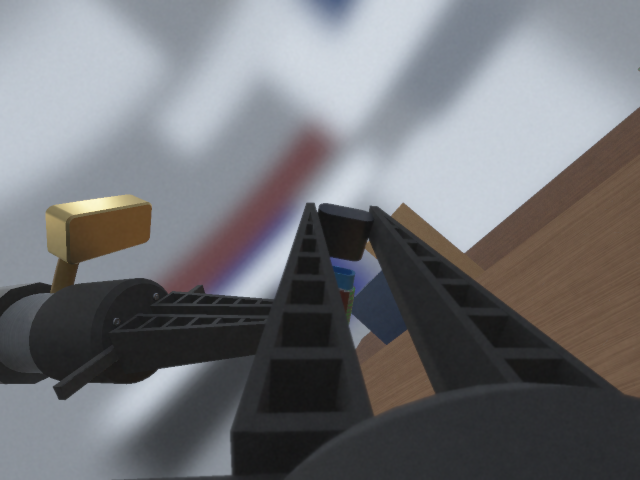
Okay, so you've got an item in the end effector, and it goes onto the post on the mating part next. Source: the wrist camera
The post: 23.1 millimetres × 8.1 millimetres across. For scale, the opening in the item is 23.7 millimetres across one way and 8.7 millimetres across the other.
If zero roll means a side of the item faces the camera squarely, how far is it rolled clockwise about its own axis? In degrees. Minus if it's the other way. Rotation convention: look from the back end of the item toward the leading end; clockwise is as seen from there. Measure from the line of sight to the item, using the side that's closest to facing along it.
-10
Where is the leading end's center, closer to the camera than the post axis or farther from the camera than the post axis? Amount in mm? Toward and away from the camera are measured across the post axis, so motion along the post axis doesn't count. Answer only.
Farther, 0.1 mm
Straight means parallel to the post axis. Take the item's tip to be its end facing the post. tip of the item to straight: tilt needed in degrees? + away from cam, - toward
-9°
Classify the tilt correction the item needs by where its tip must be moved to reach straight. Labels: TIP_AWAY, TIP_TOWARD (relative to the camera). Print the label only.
TIP_TOWARD
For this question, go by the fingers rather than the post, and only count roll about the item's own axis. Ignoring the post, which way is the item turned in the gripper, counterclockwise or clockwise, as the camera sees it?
It's turned clockwise in the gripper.
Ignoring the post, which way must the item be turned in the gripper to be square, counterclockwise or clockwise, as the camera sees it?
It must be turned counterclockwise in the gripper.
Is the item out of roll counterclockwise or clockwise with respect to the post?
Counterclockwise
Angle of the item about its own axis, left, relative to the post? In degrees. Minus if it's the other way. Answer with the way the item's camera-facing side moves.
-17
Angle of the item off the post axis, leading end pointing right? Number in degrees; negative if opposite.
-6
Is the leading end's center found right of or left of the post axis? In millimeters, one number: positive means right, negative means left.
-0.1
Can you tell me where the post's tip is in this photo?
[333, 268]
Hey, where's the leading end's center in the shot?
[335, 252]
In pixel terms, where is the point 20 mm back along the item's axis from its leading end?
[345, 217]
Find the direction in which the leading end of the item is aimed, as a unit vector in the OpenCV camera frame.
[-0.21, 0.85, 0.49]
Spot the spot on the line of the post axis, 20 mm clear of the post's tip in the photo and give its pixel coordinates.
[338, 232]
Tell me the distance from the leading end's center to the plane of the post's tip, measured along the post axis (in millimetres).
9.4 mm
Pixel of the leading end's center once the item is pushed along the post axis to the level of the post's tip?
[333, 268]
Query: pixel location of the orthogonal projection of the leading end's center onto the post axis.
[335, 252]
